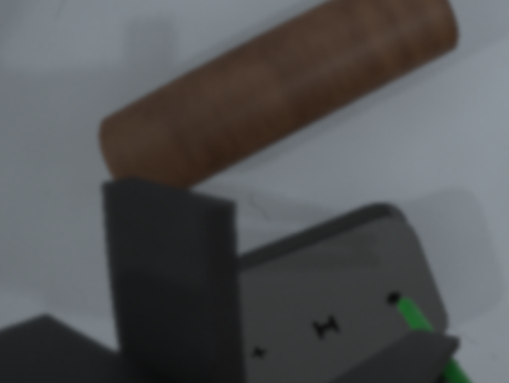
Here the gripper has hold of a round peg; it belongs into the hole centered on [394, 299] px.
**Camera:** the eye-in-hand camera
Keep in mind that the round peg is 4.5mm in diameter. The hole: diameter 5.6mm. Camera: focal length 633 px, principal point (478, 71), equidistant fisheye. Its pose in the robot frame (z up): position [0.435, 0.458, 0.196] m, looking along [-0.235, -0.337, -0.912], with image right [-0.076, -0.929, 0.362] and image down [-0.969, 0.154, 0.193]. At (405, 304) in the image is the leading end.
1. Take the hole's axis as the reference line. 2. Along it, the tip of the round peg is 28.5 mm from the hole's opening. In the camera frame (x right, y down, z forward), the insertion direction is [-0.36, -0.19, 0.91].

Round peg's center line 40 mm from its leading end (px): (451, 370)
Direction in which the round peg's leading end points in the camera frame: [-0.37, -0.06, 0.93]
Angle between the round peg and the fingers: 41 degrees
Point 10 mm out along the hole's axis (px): (402, 315)
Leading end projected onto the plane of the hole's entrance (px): (382, 260)
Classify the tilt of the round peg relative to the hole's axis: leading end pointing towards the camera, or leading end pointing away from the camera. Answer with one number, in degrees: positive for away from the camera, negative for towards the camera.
+7
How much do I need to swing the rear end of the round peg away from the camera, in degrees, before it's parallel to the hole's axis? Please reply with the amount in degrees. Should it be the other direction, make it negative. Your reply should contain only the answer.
+7
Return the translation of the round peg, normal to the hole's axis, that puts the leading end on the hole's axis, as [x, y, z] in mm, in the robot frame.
[-16.2, -1.7, 0.0]
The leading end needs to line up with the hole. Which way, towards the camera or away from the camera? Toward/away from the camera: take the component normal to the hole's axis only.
Away
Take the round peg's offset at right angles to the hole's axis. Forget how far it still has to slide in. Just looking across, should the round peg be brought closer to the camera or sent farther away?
farther away
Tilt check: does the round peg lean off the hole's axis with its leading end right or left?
Left
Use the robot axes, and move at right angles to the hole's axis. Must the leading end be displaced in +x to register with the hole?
No
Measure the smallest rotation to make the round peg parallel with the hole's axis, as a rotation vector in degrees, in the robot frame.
[-1, -8, 0]
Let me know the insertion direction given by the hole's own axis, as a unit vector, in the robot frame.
[0.00, 0.00, -1.00]
